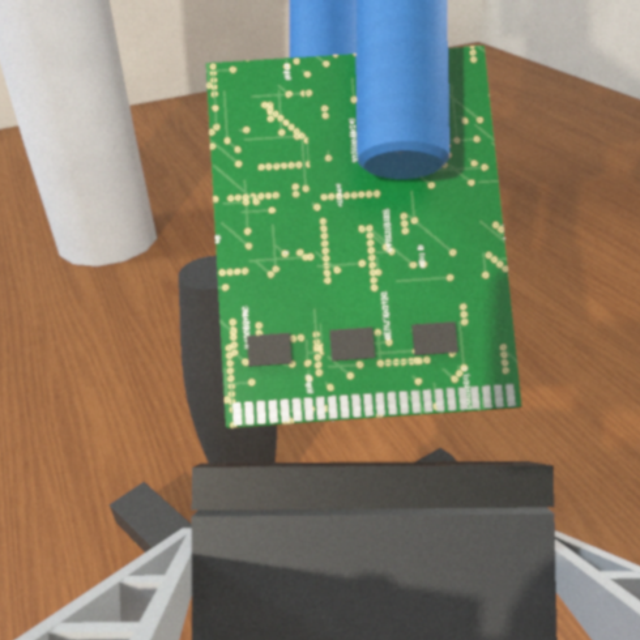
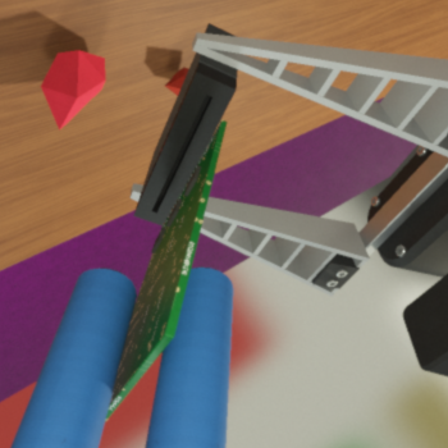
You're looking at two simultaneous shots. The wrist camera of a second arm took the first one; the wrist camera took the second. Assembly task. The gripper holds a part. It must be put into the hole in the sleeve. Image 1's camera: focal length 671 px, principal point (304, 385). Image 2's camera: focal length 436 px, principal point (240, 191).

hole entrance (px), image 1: (369, 464)
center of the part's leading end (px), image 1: (374, 417)
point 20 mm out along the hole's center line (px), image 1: (368, 350)
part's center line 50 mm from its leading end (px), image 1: (351, 136)
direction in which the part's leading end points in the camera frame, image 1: [0.07, 0.99, -0.11]
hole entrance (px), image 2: (179, 160)
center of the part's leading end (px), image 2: (190, 180)
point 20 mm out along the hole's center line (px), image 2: (169, 200)
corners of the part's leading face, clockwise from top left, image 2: (221, 120), (226, 123), (166, 228), (161, 226)
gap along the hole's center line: 8 mm
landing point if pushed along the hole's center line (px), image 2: (193, 165)
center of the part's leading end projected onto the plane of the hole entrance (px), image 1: (374, 465)
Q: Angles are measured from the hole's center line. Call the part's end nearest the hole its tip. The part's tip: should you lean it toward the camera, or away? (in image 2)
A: away
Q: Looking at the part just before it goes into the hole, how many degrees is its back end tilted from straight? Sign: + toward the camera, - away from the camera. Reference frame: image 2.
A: -3°
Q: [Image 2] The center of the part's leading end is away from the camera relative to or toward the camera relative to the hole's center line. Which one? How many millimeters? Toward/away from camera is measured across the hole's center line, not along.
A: away, 1 mm
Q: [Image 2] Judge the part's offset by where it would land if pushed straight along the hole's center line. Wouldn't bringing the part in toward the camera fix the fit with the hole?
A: Yes
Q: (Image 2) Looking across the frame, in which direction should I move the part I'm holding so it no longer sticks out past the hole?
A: To the left.
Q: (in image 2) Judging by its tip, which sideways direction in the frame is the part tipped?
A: Right
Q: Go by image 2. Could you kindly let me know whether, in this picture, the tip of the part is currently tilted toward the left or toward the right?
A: The tip is tilted toward the right.
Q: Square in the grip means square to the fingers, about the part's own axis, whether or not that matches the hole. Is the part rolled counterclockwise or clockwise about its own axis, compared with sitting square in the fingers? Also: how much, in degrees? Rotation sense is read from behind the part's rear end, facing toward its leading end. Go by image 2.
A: clockwise, 29 deg
